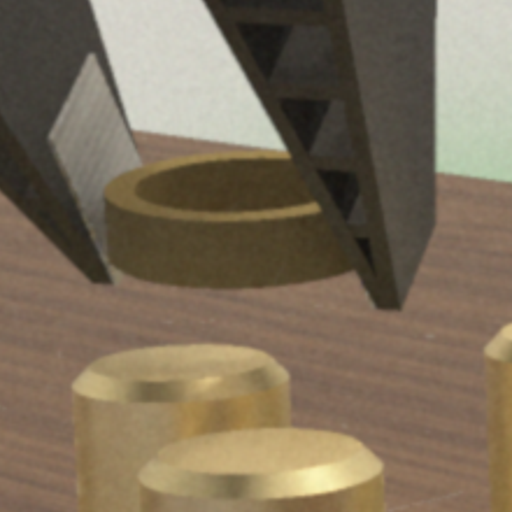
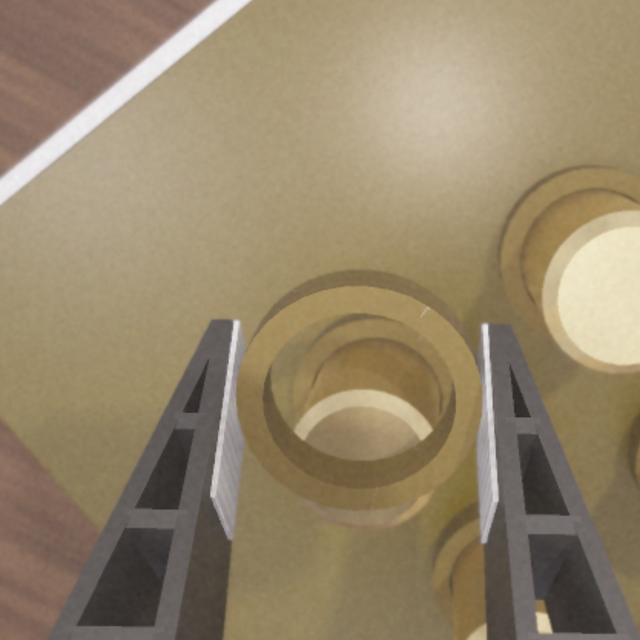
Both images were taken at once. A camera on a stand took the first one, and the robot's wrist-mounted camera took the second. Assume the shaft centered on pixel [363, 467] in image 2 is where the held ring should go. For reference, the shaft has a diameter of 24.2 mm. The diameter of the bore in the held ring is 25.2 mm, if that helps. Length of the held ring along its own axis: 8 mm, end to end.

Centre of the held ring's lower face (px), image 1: (246, 251)
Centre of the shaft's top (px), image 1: (179, 362)
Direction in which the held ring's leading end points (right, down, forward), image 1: [0.04, 0.98, 0.20]
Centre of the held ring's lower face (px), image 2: (361, 380)
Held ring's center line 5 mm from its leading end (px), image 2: (360, 395)
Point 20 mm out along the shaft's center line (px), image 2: (351, 527)
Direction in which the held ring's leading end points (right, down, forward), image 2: [0.01, -0.39, 0.92]
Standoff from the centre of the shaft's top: 9.6 mm
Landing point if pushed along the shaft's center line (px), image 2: (366, 361)
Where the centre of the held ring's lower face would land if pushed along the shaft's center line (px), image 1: (250, 333)
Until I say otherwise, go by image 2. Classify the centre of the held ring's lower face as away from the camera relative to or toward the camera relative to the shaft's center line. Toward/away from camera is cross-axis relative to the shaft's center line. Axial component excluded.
Toward
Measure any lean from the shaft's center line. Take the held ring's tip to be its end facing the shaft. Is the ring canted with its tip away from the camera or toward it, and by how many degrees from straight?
Tip toward the camera, 5°
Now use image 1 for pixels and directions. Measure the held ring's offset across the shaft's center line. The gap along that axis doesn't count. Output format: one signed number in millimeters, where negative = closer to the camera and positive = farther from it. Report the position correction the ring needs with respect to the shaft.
-15.3
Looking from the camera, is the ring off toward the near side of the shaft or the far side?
Far side
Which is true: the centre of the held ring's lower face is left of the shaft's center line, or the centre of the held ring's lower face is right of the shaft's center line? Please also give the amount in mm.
8.2 mm right
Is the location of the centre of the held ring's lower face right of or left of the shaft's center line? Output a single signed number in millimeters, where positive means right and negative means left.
8.2
